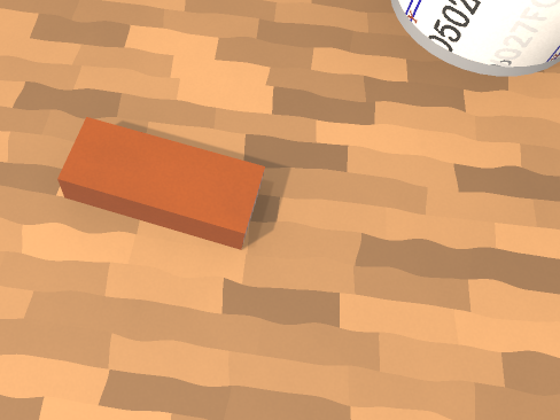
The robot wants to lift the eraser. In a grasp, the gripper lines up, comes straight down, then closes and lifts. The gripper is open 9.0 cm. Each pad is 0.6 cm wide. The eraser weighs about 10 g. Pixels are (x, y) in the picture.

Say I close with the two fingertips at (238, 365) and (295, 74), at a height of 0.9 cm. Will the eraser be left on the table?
Yes.
